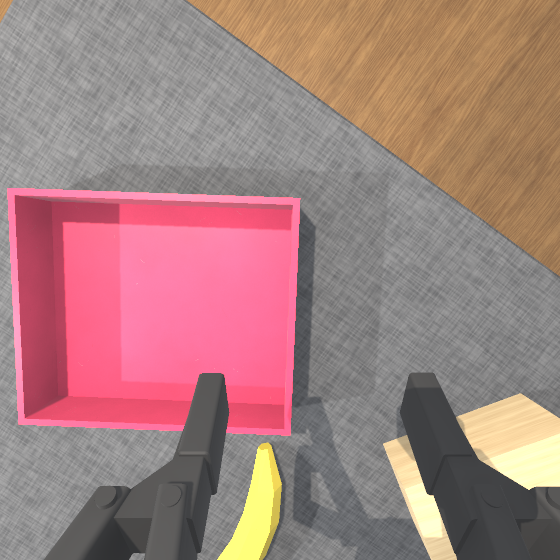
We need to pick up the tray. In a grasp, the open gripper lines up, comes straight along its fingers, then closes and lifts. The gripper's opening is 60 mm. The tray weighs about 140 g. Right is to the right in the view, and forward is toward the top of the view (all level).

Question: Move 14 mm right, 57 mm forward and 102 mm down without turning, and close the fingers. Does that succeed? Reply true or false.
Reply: true

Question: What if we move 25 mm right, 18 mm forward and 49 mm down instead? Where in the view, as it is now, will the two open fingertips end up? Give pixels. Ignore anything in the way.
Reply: [296, 313] and [424, 312]

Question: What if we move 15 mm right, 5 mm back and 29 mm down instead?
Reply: [273, 376] and [415, 375]

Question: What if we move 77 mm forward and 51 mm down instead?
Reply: [242, 186] and [373, 185]

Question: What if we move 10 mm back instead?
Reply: [227, 421] and [402, 421]

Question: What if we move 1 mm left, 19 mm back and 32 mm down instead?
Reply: [238, 405] and [376, 405]

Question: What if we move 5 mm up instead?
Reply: [224, 400] and [408, 400]
